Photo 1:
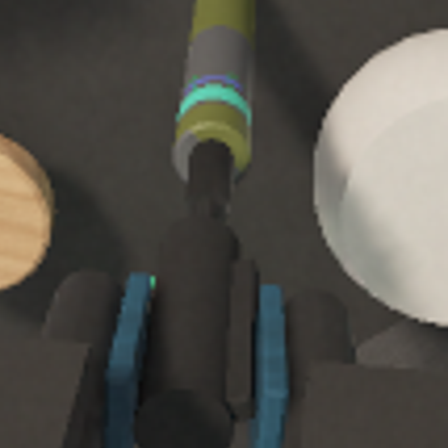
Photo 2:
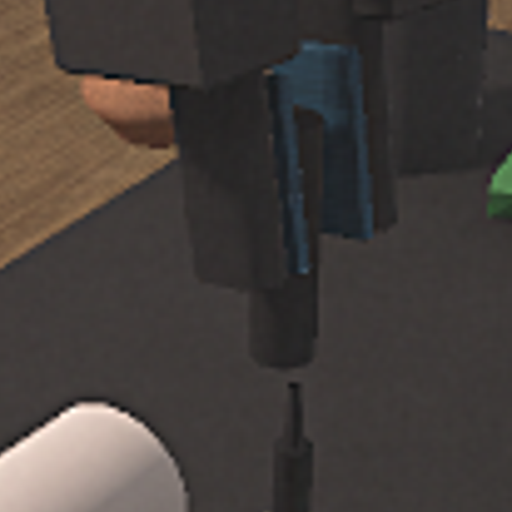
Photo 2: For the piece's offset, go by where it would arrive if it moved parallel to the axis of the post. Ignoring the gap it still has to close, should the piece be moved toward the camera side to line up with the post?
Yes
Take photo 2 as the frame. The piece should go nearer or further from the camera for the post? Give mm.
Nearer, 1.1 mm.
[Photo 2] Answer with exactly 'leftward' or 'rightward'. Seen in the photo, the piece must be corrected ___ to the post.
rightward
